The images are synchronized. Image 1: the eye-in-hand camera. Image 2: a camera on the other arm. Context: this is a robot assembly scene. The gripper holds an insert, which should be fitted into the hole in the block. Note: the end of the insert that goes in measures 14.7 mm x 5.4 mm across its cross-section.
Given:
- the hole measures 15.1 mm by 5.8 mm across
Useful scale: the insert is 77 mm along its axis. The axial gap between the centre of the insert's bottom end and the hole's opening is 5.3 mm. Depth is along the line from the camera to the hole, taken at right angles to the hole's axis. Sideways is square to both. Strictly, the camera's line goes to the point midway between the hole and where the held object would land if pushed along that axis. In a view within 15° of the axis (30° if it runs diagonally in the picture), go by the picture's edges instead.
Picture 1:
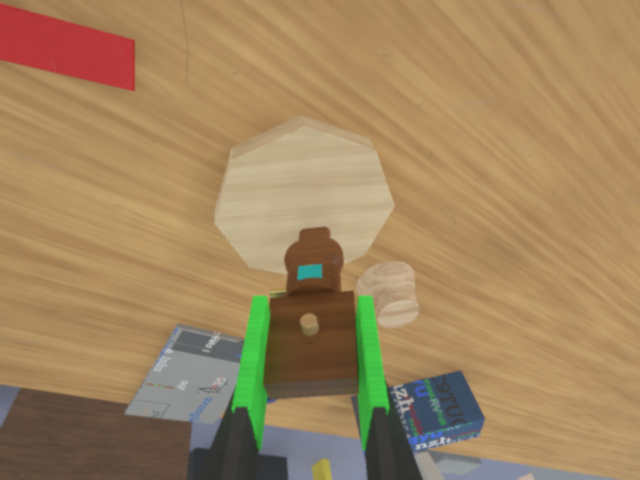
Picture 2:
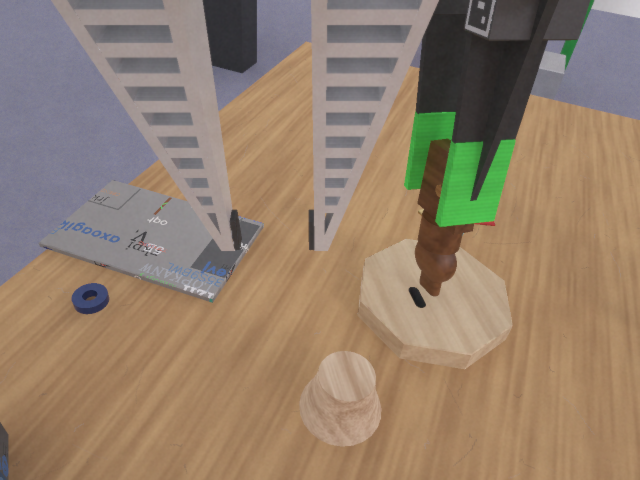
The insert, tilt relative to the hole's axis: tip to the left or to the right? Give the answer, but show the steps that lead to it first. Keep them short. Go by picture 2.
Tip at (429, 288)
30 mm back along its center line: (438, 240)
If it were straight, that would be at (443, 246)
The difference has a component of 5.7 px to the left
At about 2.1 px/mm, that's 5.7 / 2.1 = 2.7 mm
Its rear end leans asin(2.7 / 30) = 5° that way, so its tip points to the right
=> Right
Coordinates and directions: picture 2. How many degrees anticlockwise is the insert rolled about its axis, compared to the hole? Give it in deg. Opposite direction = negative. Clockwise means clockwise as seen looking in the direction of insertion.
8
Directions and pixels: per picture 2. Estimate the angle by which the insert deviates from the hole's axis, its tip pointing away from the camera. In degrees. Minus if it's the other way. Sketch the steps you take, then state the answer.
Tip at (429, 288)
30 mm back along its center line: (438, 240)
If it were straight, that would be at (443, 246)
The difference has a component of 5.0 px further from the camera
At about 1.29 px/mm, that's 5.0 / 1.29 = 3.9 mm
Its rear end leans asin(3.9 / 30) = 7° that way, so its tip points nearer to the camera
=> -7
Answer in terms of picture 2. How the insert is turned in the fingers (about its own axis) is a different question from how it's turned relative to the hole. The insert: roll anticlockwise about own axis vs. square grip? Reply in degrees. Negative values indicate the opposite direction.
8
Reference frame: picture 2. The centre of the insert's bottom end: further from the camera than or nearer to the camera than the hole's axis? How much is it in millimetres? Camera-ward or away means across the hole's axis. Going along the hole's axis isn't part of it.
Further, 3.8 mm
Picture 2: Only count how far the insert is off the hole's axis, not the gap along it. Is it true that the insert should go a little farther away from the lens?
No
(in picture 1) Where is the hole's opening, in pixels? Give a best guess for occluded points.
(314, 234)
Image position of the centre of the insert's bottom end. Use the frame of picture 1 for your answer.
(314, 231)
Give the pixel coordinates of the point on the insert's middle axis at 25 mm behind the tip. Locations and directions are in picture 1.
(314, 269)
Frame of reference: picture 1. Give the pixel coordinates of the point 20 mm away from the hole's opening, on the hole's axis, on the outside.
(320, 262)
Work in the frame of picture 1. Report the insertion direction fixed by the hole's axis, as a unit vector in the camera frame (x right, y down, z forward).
[-0.16, -0.63, 0.76]
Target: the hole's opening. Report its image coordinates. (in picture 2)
(417, 297)
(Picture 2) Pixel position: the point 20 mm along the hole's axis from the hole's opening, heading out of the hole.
(425, 270)
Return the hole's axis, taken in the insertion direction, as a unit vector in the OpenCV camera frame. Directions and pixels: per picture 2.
[-0.08, 0.75, 0.66]
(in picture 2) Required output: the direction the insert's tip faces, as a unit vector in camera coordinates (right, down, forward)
[-0.05, 0.84, 0.54]
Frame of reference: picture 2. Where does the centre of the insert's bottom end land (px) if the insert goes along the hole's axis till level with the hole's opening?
(426, 295)
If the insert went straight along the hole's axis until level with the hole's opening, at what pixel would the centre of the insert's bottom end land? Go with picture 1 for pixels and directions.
(313, 225)
